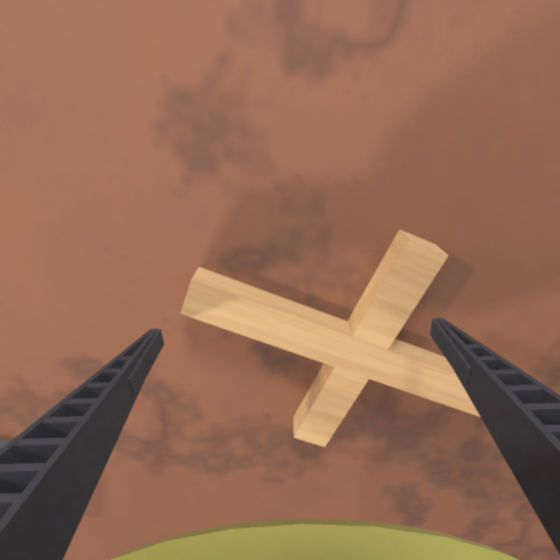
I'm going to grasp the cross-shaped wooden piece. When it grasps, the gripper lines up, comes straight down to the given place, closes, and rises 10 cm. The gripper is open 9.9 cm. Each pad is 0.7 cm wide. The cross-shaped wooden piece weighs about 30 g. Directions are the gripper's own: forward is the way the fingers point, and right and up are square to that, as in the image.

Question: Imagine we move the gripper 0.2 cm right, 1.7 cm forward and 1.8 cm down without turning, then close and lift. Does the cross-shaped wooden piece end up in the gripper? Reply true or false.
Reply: true
